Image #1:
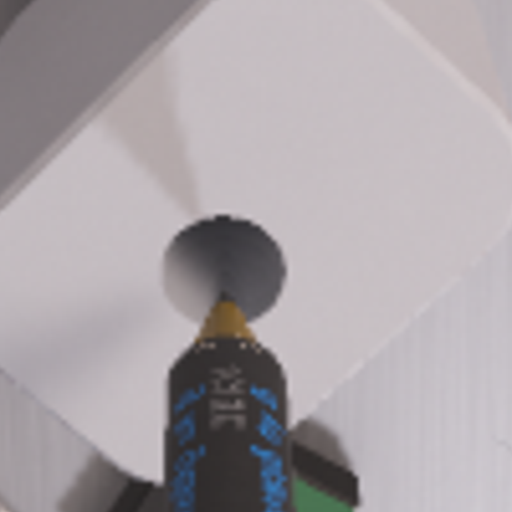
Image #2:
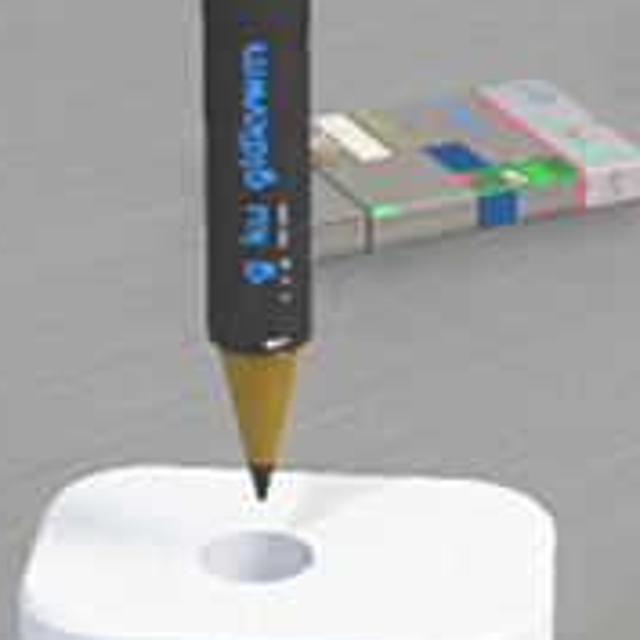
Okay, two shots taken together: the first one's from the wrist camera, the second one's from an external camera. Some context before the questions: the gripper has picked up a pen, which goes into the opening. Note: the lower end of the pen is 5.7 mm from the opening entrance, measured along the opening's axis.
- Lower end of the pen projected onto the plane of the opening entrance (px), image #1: [223, 265]
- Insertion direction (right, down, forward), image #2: [0.03, 0.85, 0.52]
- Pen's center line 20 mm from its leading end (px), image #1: [227, 410]
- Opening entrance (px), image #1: [223, 272]
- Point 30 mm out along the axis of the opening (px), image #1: [229, 446]
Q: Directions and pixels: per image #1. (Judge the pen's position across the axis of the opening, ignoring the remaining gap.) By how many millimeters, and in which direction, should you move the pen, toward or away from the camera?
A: 1 mm away from the camera
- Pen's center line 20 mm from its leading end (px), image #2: [259, 298]
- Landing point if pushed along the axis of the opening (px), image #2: [262, 555]
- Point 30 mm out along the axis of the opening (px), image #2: [254, 256]
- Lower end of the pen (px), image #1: [224, 295]
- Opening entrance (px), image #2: [256, 557]
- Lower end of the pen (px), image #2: [261, 499]
